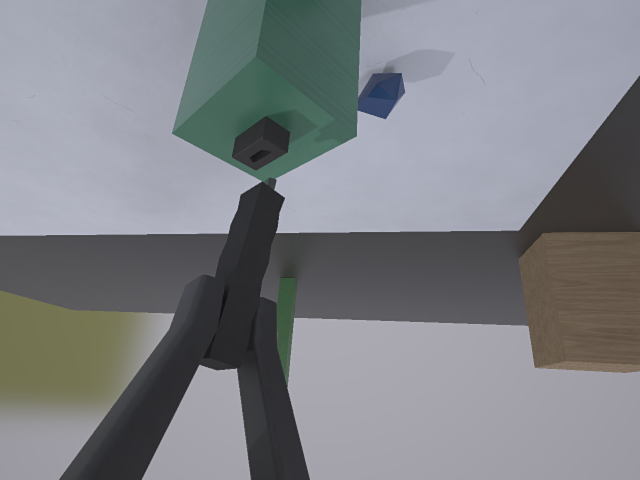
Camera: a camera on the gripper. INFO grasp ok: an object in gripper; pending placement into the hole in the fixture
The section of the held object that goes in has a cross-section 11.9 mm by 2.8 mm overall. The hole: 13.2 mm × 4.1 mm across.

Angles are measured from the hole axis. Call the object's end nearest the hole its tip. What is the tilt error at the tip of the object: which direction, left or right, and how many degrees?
Right, 7°
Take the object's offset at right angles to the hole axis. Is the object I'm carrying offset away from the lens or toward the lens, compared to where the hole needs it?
It's offset away from the lens.
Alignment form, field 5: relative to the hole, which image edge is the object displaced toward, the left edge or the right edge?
Right edge
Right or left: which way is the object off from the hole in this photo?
It's off to the right.
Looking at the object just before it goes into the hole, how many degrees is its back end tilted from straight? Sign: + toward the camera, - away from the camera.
+8°
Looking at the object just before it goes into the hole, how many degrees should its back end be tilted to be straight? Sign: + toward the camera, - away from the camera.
-8°
